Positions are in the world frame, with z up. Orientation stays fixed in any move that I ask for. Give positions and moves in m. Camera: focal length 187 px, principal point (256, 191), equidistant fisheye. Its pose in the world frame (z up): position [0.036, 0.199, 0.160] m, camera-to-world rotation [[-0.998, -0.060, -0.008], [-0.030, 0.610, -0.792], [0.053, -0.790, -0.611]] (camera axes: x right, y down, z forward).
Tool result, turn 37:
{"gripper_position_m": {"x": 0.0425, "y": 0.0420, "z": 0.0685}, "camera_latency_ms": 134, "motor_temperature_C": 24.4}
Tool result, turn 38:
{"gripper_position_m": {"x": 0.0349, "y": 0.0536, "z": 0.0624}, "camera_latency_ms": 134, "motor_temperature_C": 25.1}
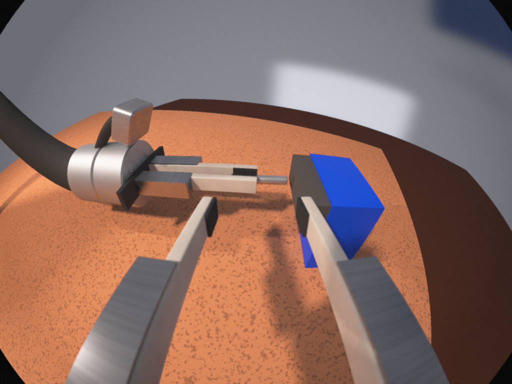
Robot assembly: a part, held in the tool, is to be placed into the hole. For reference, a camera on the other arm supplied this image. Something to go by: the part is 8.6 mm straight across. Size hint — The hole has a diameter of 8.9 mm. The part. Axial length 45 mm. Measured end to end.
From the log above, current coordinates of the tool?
{"x": 0.0349, "y": 0.0536, "z": 0.0624}

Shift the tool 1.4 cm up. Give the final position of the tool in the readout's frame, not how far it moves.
{"x": 0.0349, "y": 0.0536, "z": 0.0764}
